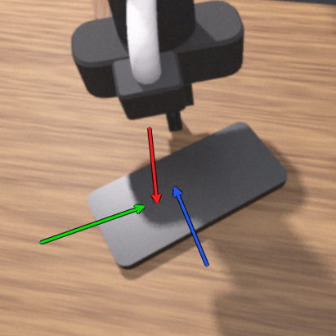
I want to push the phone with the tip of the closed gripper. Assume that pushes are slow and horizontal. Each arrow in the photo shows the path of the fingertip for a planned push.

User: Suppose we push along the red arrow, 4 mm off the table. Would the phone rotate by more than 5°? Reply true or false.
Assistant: true
